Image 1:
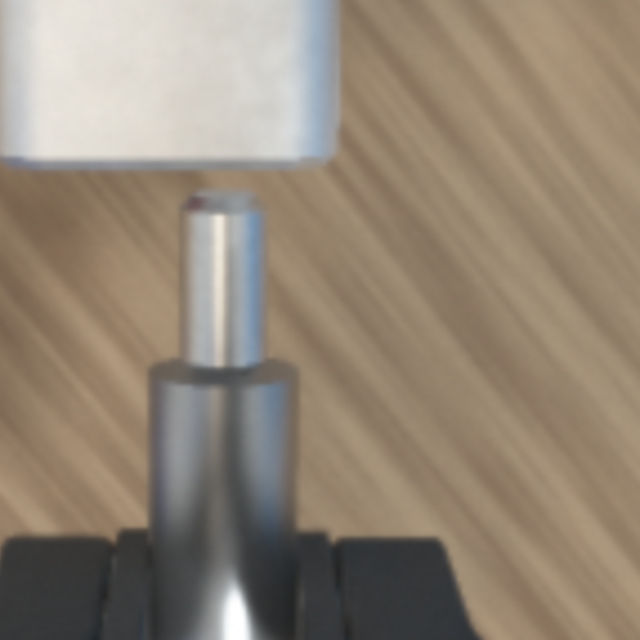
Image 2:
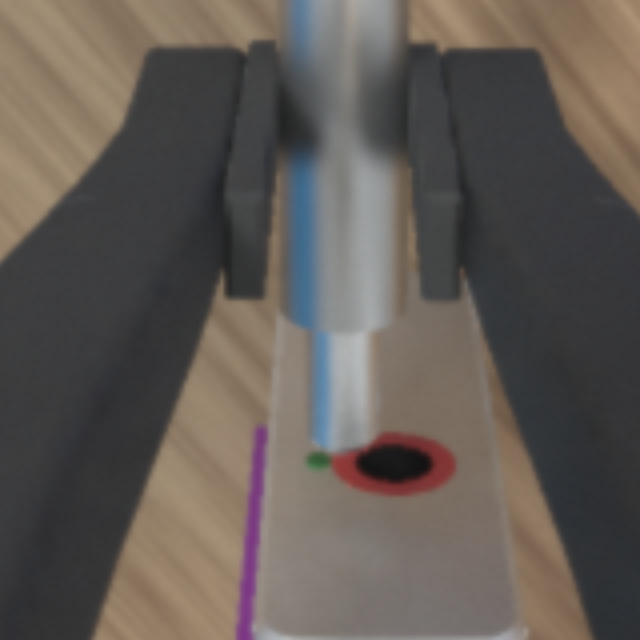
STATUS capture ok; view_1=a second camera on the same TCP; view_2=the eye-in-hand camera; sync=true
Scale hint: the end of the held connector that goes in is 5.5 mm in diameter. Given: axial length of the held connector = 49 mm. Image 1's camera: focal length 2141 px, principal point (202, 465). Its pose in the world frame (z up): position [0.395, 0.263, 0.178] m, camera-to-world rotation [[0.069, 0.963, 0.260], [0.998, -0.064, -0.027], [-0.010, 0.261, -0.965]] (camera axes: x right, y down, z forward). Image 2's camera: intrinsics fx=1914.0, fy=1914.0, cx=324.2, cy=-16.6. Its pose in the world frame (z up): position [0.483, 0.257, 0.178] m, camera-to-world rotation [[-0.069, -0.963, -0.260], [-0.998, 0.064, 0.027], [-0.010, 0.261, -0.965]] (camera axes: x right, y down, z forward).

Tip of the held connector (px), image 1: (224, 193)
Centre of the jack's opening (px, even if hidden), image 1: (159, 122)
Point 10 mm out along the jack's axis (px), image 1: (160, 281)
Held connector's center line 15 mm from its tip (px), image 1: (223, 432)
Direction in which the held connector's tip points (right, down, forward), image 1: [0.00, -0.96, -0.26]
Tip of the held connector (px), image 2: (342, 440)
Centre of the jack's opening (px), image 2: (394, 463)
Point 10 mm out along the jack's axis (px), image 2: (395, 345)
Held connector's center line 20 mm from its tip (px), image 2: (343, 191)
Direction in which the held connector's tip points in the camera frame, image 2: [0.00, 0.97, 0.26]
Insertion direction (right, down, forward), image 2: [0.00, 0.97, 0.26]
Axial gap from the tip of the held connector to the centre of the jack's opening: 3.9 mm
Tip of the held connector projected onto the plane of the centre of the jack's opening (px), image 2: (342, 487)
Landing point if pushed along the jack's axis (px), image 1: (224, 128)

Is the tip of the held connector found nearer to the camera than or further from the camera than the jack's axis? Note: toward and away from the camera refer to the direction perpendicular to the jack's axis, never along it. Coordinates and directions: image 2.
Nearer
